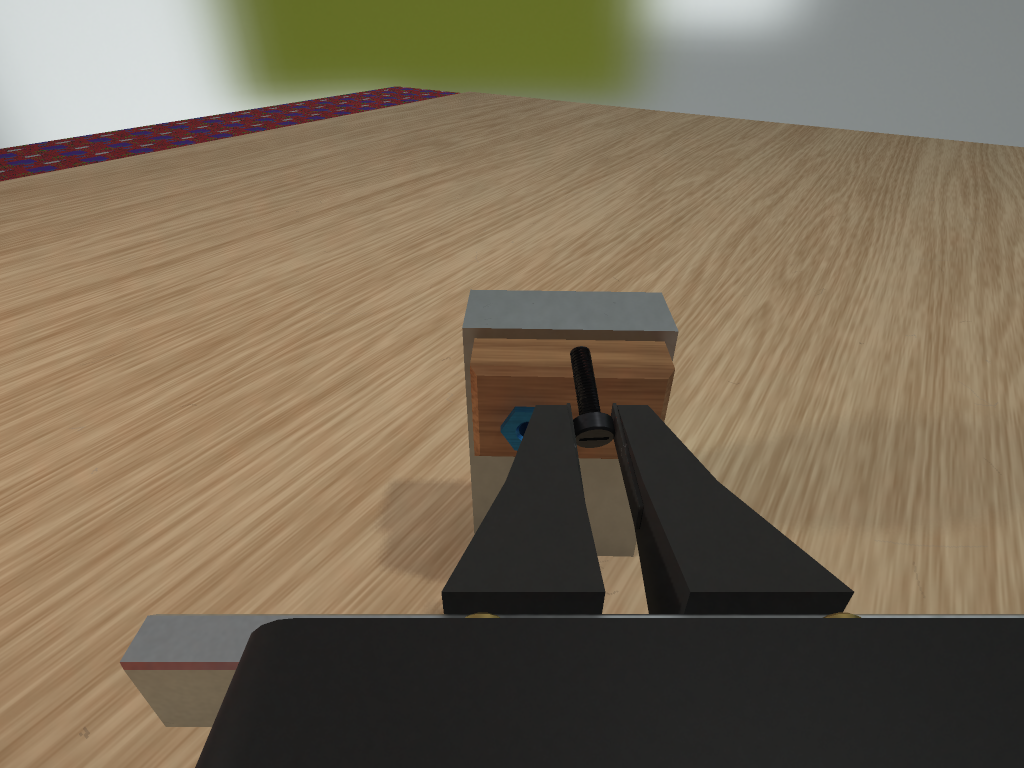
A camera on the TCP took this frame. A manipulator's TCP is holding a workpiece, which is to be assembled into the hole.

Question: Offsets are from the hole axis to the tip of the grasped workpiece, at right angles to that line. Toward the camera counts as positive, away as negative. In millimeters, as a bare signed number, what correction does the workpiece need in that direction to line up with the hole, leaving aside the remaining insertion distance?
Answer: -28.4
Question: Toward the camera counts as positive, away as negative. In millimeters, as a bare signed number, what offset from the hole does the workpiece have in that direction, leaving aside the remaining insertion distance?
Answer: 28.4
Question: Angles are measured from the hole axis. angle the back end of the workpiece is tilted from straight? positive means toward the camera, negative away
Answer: -21°
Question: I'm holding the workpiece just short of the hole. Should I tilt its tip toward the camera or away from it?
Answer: Away from the camera.
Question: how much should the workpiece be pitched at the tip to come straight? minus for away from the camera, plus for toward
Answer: -21°
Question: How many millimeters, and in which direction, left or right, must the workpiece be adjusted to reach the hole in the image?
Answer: 11.6 mm, left
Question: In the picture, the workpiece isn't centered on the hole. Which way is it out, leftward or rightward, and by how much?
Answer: Rightward, 11.6 mm
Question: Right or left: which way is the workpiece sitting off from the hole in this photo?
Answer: right
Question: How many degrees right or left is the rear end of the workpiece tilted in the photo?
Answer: 3° right.
